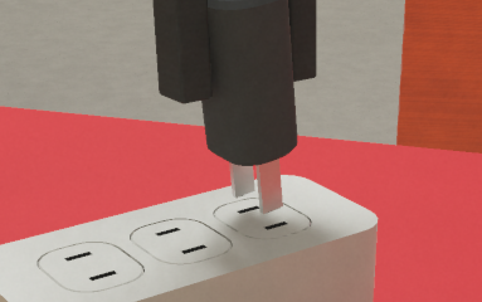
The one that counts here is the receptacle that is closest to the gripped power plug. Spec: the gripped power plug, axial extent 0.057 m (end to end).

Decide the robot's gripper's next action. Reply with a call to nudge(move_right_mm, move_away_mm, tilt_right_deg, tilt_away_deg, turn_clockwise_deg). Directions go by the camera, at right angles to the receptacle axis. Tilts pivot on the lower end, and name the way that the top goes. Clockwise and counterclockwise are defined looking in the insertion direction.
nudge(1.2, 1.5, 5, 4, 0)

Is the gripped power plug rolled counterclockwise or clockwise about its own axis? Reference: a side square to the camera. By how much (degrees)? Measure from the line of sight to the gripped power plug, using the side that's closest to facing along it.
33° counterclockwise
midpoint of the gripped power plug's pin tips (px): (257, 202)
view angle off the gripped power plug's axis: 63°
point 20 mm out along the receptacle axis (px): (262, 146)
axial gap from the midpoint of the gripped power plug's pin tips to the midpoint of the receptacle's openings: 5.0 mm
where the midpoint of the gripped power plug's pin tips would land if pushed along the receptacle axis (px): (257, 219)
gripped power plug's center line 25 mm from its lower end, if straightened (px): (257, 111)
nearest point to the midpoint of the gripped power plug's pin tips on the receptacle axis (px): (262, 200)
